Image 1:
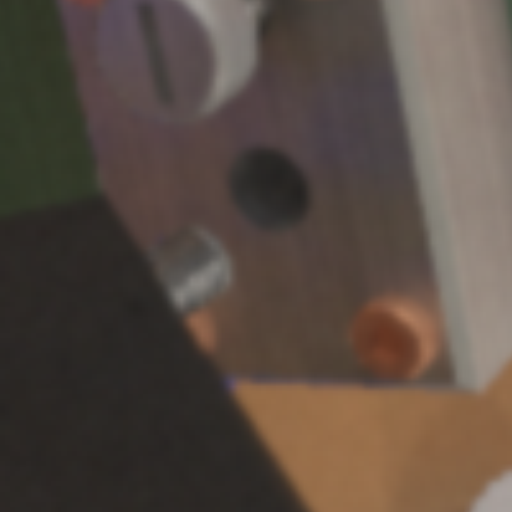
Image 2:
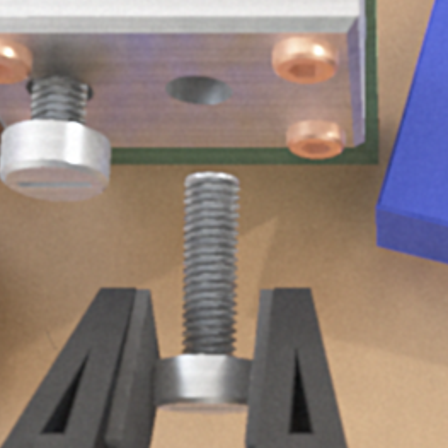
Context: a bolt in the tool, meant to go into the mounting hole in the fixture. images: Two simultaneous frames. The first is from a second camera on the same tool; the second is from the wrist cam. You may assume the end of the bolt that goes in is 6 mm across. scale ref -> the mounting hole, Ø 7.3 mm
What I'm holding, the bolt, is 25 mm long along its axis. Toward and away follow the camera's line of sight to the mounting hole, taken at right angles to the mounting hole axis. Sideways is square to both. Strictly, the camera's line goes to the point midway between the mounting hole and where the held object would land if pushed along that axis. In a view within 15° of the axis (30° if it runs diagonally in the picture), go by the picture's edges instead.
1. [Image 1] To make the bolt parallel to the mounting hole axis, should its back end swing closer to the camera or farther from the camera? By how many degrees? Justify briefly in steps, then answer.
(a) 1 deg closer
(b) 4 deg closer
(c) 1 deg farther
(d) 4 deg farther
If it were straight, the bolt would be seen about 40° from end-on
It's seen about 44° from end-on
Its back end leans 44 - 40 = 4° farther from the camera, so its leading end points closer to the camera
Final answer: b
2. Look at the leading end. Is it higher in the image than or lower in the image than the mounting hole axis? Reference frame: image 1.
Lower
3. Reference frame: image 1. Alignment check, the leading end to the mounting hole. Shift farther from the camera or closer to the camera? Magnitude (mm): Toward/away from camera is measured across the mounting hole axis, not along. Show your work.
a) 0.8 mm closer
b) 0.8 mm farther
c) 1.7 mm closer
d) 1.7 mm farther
Image 1: leading end at (199, 261), mounting hole at (268, 189)
Image 2: leading end at (212, 180), mounting hole at (198, 90)
Let g be the gap along the axis, d the offset away from image 1's camera, and s the offset downward in image 1
s ≈ 0.9 mm
In image 1 it looks 7.4 mm out along the axis: 0.61 g + 0.79 d = 7.4
In image 2 it looks 9.3 mm out along the axis: 0.91 g + 0.31 d - 0.28 s = 9.3
Solving: g = 9.9 mm, d = 1.7 mm
Final answer: c
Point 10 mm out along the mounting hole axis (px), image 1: (204, 241)
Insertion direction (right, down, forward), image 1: [0.55, -0.31, 0.78]
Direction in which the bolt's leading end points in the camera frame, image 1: [0.62, -0.32, 0.72]
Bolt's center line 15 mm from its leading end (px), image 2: (209, 318)
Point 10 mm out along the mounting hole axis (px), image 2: (195, 177)
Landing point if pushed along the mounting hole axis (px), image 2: (215, 94)
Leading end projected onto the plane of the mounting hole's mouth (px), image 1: (263, 209)
